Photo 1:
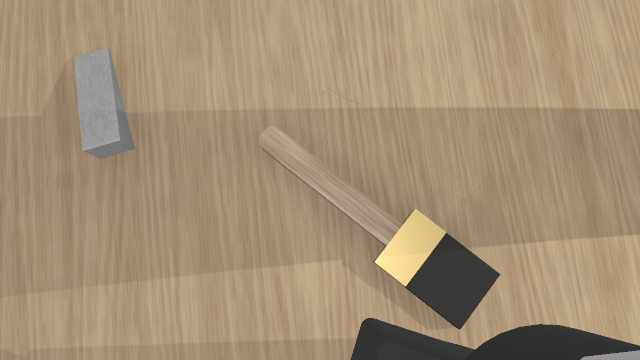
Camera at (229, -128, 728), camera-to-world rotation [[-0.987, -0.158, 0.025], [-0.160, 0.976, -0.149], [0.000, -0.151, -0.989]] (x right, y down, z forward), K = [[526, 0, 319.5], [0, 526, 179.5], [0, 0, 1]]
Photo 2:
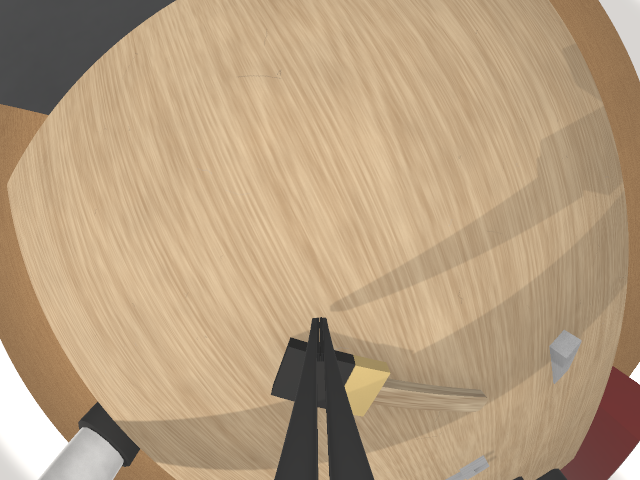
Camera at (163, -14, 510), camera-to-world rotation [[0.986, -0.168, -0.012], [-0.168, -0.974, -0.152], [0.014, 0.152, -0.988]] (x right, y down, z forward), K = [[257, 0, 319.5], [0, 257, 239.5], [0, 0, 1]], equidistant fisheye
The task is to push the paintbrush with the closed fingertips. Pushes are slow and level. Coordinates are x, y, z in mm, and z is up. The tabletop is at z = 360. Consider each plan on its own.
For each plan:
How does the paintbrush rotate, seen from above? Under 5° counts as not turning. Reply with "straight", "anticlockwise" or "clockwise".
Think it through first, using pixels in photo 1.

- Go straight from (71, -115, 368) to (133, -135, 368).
Center of mass: (390, 233)
Path: (552, 317) to (463, 272)
Looking along the push, its line passes 1 mm left of the center of mass.
That leaves almost no lever to turn it.
Answer: straight

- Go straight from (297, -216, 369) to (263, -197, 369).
Center of mass: (390, 233)
Path: (245, 119) to (288, 152)
The line of the push goes through the center of mass.
That leaves almost no lever to turn it.
Answer: straight

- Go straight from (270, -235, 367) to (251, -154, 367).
Center of mass: (390, 233)
Path: (287, 100) to (294, 216)
Looking along the push, its line passes 65 mm right of the center of mass.
Pushing on the right turns it counterclockwise.
Answer: anticlockwise

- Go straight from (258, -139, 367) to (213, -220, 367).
Center of mass: (390, 233)
Path: (281, 237) to (364, 132)
Looking along the push, its line passes 57 mm left of the center of mass.
Pushing on the left turns it clockwise.
Answer: clockwise

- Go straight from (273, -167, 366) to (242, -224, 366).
Center of mass: (390, 233)
Path: (266, 192) to (324, 121)
Looking along the push, its line passes 84 mm left of the center of mass.
Pushing on the left turns it clockwise.
Answer: clockwise

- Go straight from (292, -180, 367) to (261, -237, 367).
Center of mass: (390, 233)
Path: (243, 169) to (300, 99)
Looking along the push, its line passes 107 mm left of the center of mass.
Pushing on the left turns it clockwise.
Answer: clockwise
